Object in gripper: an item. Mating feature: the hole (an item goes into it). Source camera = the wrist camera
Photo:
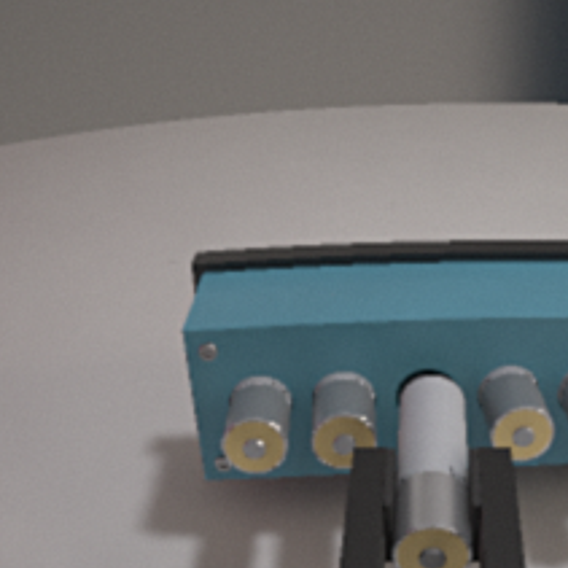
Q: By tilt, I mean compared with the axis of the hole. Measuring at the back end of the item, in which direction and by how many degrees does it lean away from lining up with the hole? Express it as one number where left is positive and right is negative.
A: +6°
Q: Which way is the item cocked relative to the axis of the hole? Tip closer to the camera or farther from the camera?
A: Closer
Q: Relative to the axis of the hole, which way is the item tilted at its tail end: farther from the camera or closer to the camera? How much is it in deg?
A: Farther, 2 deg
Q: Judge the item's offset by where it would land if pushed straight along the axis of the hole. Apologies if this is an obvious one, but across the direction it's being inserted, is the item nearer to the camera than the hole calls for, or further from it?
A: nearer
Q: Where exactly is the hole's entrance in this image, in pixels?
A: x=426, y=396
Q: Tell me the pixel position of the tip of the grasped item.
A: x=432, y=402
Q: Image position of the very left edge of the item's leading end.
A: x=401, y=406
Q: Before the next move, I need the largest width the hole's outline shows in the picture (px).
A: 63 px
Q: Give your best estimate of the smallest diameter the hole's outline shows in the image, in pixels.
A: 54 px
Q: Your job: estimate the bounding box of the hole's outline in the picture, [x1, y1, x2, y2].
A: [395, 369, 458, 423]
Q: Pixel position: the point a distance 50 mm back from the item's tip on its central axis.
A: x=432, y=556
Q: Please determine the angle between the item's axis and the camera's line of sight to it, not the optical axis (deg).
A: 33 deg
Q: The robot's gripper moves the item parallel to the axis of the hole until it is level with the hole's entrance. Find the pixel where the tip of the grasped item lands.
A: x=428, y=384
